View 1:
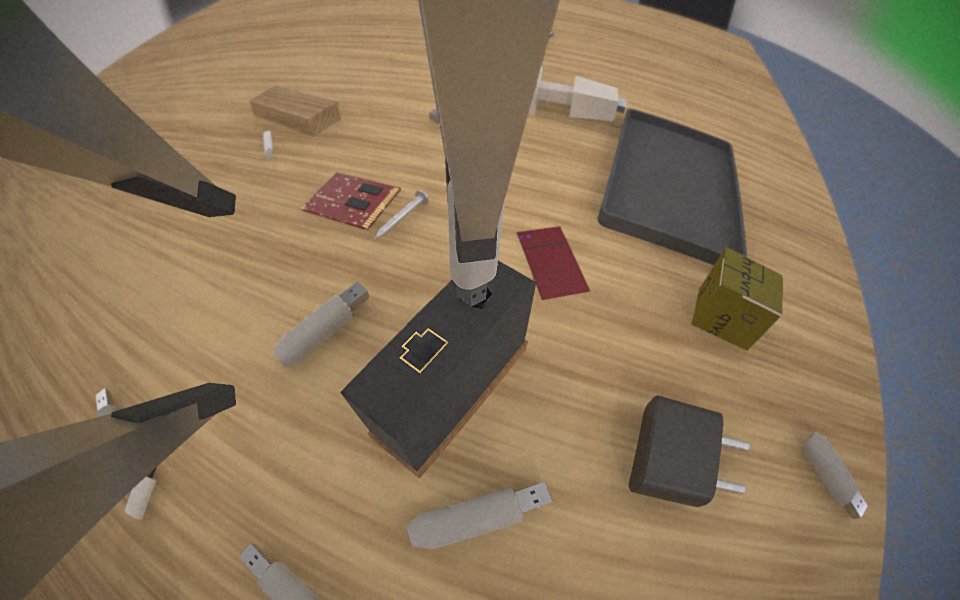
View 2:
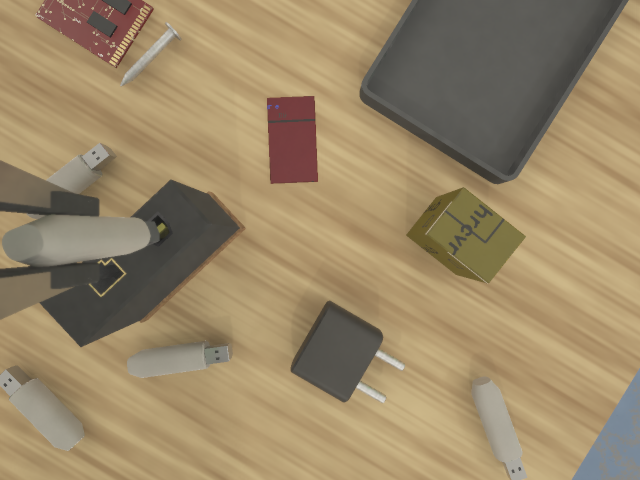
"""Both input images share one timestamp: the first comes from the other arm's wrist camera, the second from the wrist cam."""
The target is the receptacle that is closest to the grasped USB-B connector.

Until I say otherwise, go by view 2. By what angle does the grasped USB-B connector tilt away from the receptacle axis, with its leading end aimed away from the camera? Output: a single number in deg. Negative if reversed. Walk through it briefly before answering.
If it were straight, the grasped USB-B connector would be seen about 28° from end-on
It's seen about 27° from end-on
Its back end leans 28 - 27 = 1° closer to the camera, so its leading end points farther from the camera
So: 1

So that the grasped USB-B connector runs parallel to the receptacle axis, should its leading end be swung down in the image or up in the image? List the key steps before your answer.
Leading end at [148, 234]
50 mm back along its center line: [30, 242]
If it were straight, that would be at [25, 232]
The difference has a component of 10.0 px down in the image
At about 4.58 px/mm, that's 10.0 / 4.58 = 2.2 mm
Its back end leans asin(2.2 / 50) = 3° that way, so its leading end points up in the image
So: Down

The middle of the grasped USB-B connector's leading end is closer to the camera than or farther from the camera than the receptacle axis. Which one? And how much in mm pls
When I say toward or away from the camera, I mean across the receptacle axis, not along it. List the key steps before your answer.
View 2: leading end at [148, 234], receptacle at [156, 230]
View 1: leading end at [472, 295], receptacle at [477, 294]
Let g be the gap along the axis, d the offset away from view 2's camera, and s the offset downward in view 2
s ≈ 1.7 mm
In view 2 it looks 2.5 mm out along the axis: 0.46 g + 0.89 d - 0.01 s = 2.5
In view 1 it looks -0.4 mm out along the axis: 0.59 g - 0.11 d - 0.8 s = -0.4
Solving: g = 2.0 mm, d = 1.8 mm
So: Farther, 1.8 mm

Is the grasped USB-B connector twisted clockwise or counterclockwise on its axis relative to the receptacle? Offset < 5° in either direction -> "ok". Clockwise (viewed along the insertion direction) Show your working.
Across its leading end, its midline runs from [145, 225] to [152, 243]
Matched to the receptacle, that would run from [142, 227] to [155, 241]
So it's rolled about 21° clockwise
So: Clockwise

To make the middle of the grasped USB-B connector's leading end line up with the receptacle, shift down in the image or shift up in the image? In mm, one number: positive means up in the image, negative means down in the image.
1.7
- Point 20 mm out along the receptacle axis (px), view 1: [477, 253]
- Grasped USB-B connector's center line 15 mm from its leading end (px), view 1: [473, 266]
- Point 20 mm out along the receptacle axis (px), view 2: [124, 228]
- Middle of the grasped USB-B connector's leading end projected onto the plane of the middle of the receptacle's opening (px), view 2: [151, 234]
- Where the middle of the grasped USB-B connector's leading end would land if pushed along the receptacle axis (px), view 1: [472, 298]

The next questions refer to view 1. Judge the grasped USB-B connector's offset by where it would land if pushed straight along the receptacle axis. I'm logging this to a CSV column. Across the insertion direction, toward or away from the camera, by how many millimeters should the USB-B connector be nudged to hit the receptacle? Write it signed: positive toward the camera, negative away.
-2.0
